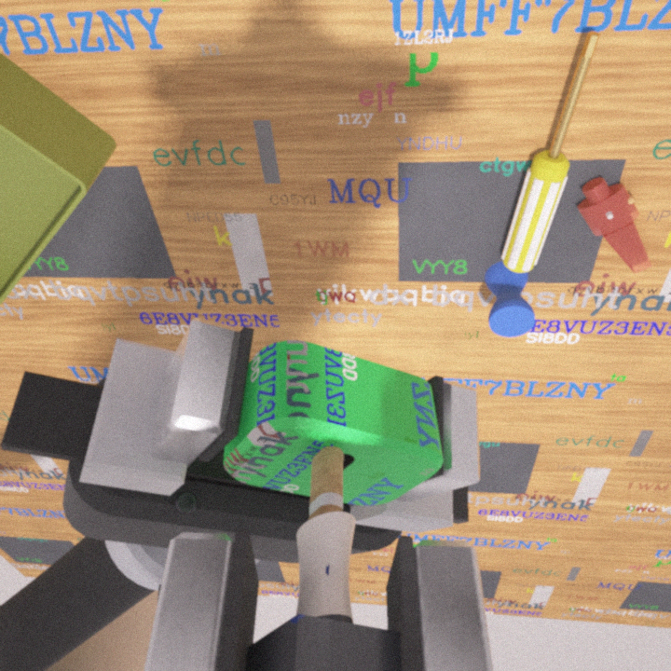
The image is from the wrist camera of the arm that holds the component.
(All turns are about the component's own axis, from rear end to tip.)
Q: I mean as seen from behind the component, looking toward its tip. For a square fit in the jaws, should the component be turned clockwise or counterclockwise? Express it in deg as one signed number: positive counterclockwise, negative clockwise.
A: 26

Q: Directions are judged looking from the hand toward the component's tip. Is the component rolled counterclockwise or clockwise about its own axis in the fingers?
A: clockwise
